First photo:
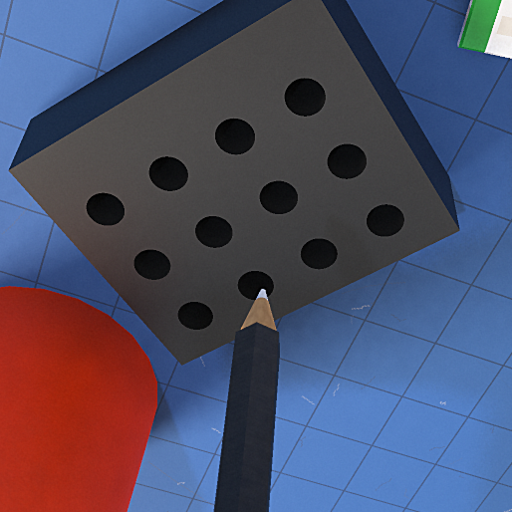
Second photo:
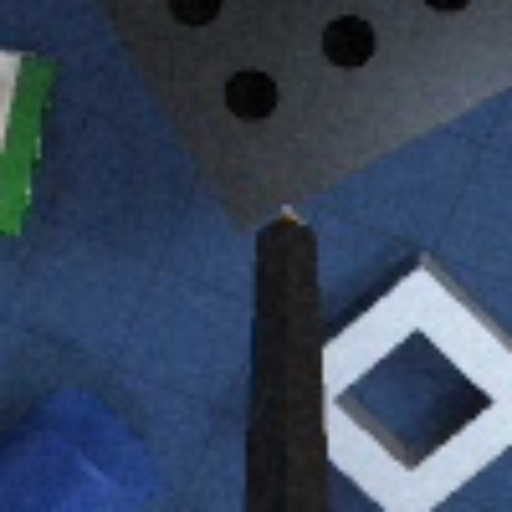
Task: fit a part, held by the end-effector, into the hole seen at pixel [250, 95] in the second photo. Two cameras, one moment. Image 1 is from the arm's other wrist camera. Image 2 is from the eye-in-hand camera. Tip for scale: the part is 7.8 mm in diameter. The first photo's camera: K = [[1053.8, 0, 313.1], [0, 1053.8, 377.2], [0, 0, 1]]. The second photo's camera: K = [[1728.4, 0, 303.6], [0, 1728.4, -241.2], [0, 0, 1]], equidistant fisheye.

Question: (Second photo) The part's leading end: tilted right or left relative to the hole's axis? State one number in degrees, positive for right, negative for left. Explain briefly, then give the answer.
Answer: Leading end at (285, 208)
50 mm back along its center line: (286, 382)
If it were straight, that would be at (275, 382)
The difference has a component of 10.7 px right
At about 10.72 px/mm, that's 10.7 / 10.72 = 1.0 mm
Its rear end leans asin(1.0 / 50) = 1° that way, so its leading end points left
Answer: -1
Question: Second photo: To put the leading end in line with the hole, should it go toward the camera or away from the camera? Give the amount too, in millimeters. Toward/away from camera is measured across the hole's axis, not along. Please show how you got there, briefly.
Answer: The second photo: leading end at (285, 208), hole at (250, 95)
The first photo: leading end at (262, 290), hole at (305, 97)
Let g be the gap along the axis, d the offset away from the second photo's camera, and s the offset to the right in the second photo
s ≈ 6.3 mm
In the second photo it looks 13.0 mm out along the axis: 0.27 g + 0.96 d - 0.04 s = 13.0
In the first photo it looks 31.2 mm out along the axis: 0.43 g - 0.9 d - 0.06 s = 31.2
Solving: g = 64.4 mm, d = -4.3 mm
Answer: 4.3 mm away
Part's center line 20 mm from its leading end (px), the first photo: (255, 368)
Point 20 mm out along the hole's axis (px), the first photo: (304, 143)
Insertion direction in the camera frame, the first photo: [0.00, -0.65, 0.76]
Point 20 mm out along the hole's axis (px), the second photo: (245, 131)
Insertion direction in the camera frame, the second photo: [0.01, -0.08, 1.00]
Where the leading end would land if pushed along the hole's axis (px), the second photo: (293, 74)
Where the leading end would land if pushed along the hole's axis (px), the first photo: (273, 113)
